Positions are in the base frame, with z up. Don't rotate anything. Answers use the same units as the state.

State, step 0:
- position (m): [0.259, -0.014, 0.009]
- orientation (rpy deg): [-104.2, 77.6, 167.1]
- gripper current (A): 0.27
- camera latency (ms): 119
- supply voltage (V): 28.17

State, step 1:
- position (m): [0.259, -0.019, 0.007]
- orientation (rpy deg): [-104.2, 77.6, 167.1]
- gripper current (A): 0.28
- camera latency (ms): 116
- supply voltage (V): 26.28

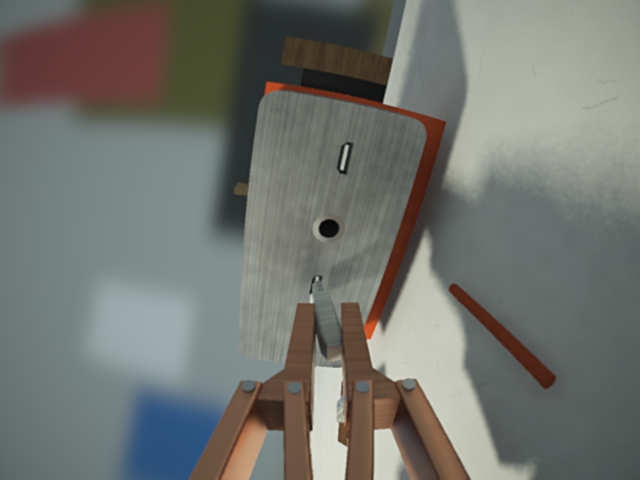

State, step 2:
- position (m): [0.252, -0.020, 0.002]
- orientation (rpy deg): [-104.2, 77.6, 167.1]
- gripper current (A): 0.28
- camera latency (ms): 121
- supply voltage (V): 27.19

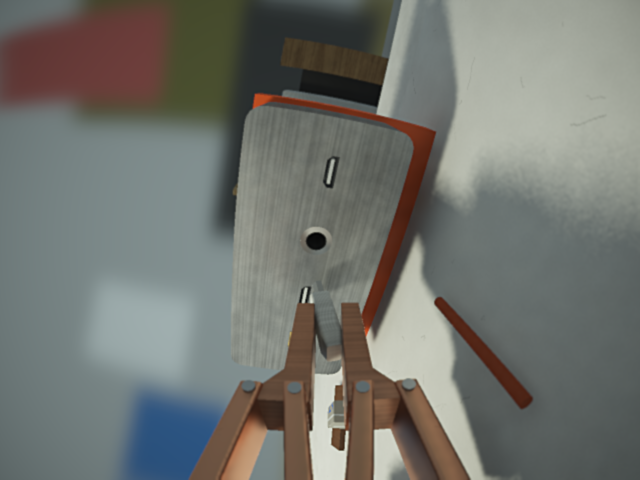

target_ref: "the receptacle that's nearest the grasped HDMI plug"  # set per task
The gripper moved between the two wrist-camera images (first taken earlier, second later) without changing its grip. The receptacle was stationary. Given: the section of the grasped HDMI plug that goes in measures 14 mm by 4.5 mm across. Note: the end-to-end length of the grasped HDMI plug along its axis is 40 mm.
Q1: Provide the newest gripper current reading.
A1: 0.28 A

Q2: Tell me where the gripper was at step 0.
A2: [0.259, -0.014, 0.009]
